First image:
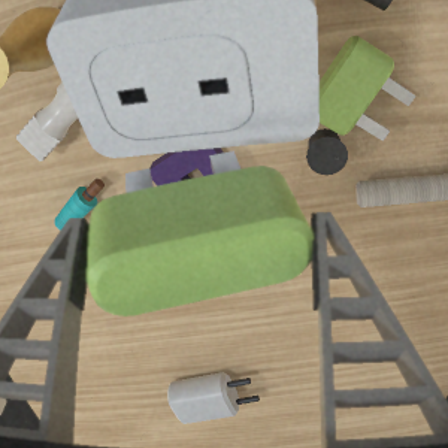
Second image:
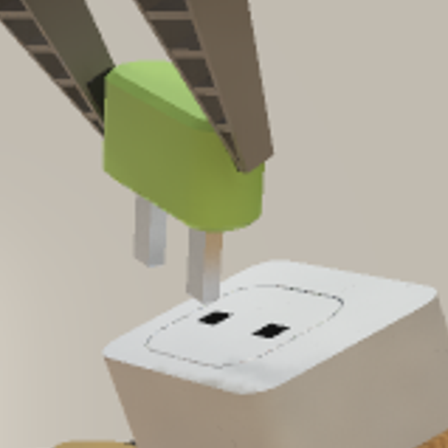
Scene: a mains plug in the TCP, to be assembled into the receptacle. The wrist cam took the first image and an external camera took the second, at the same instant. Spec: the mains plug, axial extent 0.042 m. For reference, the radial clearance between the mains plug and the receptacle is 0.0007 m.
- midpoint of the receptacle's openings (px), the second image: x=242, y=324

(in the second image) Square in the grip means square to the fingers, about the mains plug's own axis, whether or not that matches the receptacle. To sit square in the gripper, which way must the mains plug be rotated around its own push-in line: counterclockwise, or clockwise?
It must be rotated clockwise, by 2 degrees.

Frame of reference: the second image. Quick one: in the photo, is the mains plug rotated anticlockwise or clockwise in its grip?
It's rotated anticlockwise in its grip.
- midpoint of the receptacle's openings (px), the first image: x=172, y=91

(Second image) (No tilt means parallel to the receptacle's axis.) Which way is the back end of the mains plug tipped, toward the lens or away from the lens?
Toward the lens

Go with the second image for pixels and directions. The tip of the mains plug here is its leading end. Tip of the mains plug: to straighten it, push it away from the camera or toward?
Toward
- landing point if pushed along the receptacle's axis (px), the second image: x=199, y=349
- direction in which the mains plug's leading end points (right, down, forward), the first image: [-0.26, -0.62, 0.74]
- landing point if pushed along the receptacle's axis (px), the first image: x=185, y=123
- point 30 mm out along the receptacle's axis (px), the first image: x=159, y=176
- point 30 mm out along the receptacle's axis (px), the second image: x=198, y=198
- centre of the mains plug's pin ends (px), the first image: x=180, y=167
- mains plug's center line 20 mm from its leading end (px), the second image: x=179, y=191
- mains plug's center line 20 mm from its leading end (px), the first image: x=189, y=210

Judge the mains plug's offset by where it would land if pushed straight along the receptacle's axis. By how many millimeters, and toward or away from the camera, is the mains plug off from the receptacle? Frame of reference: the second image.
6.5 mm toward the camera.

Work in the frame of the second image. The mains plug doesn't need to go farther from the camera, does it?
Yes, it does.
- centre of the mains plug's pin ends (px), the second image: x=175, y=280
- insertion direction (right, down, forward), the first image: [-0.04, -0.84, 0.55]

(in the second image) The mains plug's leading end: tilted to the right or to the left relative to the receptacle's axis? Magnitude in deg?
20° left

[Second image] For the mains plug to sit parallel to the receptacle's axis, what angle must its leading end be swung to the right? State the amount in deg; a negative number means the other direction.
20

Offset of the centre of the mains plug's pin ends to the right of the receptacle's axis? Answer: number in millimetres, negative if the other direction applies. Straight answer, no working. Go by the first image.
4.8

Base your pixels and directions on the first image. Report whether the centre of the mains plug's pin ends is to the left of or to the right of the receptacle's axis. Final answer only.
right

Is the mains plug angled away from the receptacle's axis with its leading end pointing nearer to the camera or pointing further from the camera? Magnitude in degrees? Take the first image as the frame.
19° further
